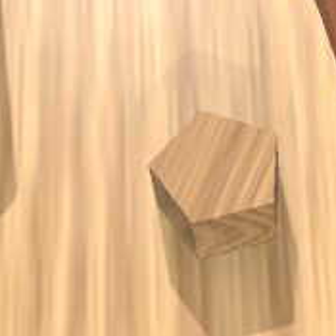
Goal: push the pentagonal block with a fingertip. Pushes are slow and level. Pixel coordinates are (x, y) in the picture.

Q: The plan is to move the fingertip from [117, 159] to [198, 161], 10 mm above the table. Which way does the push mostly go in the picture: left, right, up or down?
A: right

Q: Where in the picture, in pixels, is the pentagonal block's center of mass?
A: [220, 186]

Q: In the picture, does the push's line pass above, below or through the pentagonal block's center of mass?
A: Above it

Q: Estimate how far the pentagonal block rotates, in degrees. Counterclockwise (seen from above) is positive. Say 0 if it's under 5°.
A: -21
